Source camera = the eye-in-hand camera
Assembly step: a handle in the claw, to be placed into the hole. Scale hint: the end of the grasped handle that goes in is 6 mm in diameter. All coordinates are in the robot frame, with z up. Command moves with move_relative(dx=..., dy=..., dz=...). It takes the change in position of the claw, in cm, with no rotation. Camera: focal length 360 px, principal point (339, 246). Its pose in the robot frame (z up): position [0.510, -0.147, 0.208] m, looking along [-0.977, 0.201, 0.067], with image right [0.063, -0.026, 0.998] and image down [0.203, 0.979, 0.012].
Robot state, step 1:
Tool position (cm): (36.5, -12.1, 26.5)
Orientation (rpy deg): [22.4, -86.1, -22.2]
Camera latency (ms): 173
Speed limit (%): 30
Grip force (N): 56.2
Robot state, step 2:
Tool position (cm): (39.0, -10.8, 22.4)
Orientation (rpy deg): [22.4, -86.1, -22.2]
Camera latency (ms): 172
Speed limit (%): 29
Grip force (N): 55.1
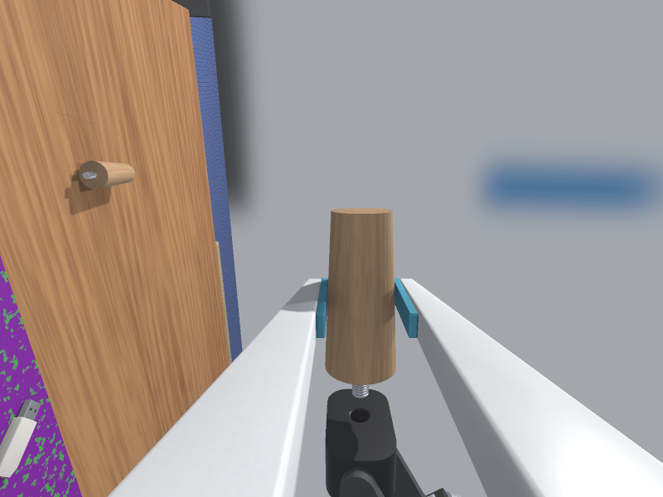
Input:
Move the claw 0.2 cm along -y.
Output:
move_relative(dx=0.0, dy=-0.2, dz=0.0)
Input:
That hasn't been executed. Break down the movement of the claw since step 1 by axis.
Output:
(2.5, 1.3, -4.1)
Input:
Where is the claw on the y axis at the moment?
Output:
-10.8
